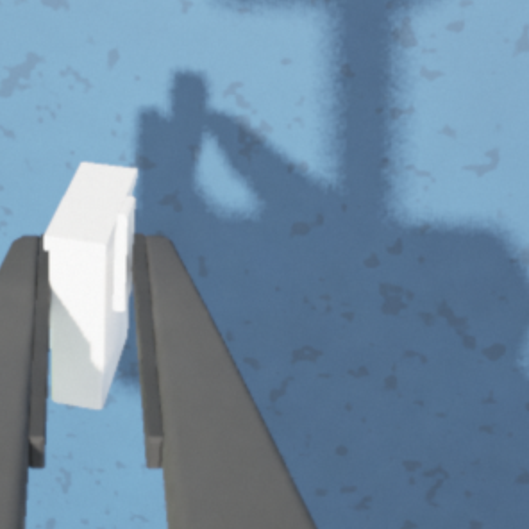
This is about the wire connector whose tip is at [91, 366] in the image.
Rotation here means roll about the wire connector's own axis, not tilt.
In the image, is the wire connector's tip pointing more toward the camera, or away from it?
Away
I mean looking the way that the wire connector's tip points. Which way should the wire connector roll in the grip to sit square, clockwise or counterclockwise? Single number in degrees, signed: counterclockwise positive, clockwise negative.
14
